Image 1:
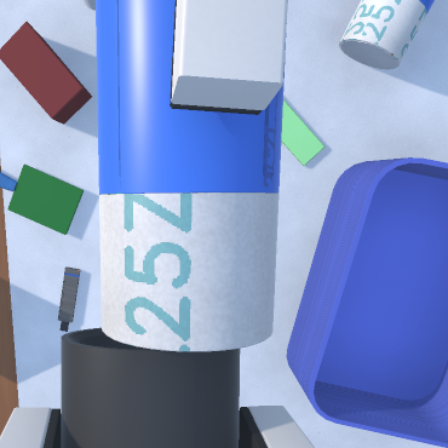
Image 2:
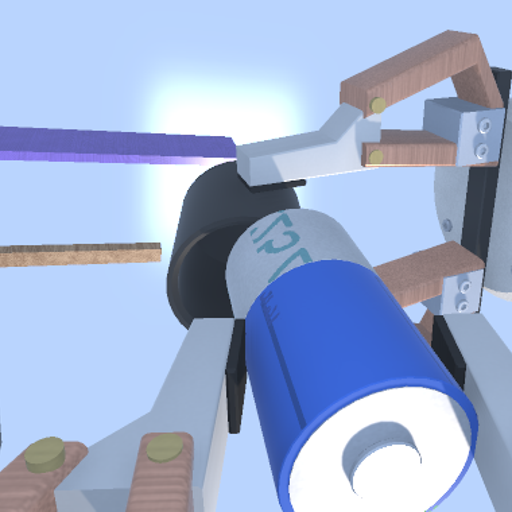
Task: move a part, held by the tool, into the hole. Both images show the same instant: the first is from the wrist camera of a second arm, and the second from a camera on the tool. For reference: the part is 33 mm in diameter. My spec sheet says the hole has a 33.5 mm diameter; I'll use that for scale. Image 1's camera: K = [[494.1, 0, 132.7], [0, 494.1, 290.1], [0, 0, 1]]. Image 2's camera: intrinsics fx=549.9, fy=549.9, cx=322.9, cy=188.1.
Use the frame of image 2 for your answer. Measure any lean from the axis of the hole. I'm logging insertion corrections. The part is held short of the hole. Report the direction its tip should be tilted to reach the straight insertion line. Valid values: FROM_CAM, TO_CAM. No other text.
FROM_CAM
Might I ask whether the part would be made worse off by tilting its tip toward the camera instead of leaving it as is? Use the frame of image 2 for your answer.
Yes
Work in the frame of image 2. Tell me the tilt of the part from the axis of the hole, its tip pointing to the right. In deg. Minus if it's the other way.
-8
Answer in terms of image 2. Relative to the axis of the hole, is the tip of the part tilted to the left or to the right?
left
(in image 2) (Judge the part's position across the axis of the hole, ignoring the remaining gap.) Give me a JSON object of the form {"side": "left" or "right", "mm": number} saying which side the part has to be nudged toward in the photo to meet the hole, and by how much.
{"side": "left", "mm": 12}
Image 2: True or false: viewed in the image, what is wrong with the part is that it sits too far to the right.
True
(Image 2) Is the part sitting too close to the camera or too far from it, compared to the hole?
Too close
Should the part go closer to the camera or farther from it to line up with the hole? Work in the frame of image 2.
Farther
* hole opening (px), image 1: (150, 336)
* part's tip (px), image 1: (185, 328)
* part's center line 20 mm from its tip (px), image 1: (186, 225)
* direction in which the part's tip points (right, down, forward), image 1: [0.01, 0.98, 0.18]
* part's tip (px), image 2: (291, 268)
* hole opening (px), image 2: (244, 285)
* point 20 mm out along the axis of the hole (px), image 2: (246, 332)
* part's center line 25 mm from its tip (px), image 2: (319, 326)
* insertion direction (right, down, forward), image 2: [-0.15, -0.36, 0.92]
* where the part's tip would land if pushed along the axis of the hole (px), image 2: (290, 261)
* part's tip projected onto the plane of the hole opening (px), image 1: (185, 344)
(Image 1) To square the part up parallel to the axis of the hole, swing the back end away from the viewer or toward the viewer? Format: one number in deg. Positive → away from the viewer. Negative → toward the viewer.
8
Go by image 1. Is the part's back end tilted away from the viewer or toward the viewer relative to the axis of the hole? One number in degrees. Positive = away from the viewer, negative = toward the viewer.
-8
